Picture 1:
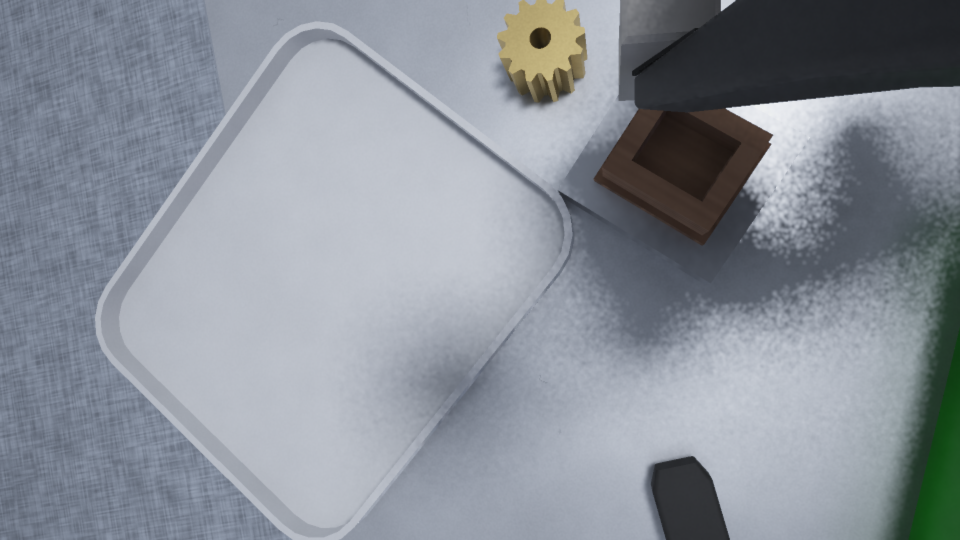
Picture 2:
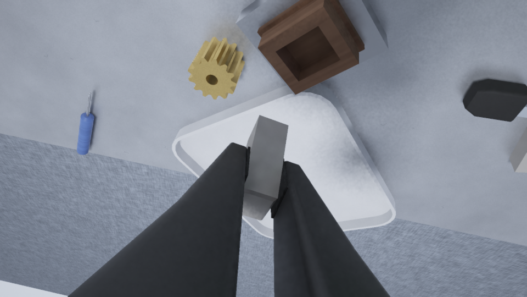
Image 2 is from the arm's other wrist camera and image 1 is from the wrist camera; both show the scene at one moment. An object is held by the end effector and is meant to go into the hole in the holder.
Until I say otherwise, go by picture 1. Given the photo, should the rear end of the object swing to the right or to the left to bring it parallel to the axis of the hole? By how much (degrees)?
0 deg
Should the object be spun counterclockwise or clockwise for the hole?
Clockwise
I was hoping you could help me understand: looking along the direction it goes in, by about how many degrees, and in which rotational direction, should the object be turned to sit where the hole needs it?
33° clockwise
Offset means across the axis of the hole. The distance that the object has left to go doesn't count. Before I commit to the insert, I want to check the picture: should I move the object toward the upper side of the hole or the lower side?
Move it toward the lower side in the picture.
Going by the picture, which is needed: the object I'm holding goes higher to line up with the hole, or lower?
lower
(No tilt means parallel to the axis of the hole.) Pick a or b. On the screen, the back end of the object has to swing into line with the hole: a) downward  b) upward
b
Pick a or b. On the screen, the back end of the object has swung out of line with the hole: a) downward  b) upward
a
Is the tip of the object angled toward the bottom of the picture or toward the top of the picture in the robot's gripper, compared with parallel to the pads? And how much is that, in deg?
0 deg
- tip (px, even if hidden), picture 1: [654, 73]
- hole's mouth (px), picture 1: [685, 151]
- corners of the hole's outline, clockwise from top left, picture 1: [669, 102], [741, 142], [702, 201], [631, 160]
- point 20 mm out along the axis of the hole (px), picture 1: [695, 133]
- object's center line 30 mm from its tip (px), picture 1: [668, 13]
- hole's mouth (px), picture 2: [307, 55]
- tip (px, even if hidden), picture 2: [267, 131]
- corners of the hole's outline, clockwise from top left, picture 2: [275, 51], [318, 25], [340, 59], [298, 81]
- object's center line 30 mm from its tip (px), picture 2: [254, 195]
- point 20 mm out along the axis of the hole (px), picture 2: [303, 82]
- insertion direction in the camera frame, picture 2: [0.18, -0.73, 0.66]
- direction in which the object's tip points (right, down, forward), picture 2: [0.15, -0.74, 0.65]
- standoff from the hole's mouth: 42.7 mm
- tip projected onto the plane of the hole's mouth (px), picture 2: [283, 68]
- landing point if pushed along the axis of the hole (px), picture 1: [643, 126]
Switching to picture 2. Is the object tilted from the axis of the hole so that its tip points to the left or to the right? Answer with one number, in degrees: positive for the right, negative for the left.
-2
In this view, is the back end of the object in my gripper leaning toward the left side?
No
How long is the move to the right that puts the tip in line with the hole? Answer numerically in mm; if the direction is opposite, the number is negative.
9.8
